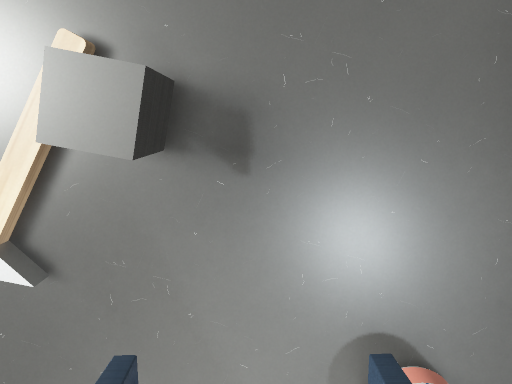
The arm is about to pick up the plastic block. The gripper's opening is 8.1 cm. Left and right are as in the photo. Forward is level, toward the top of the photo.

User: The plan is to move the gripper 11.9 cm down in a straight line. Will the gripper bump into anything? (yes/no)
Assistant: no
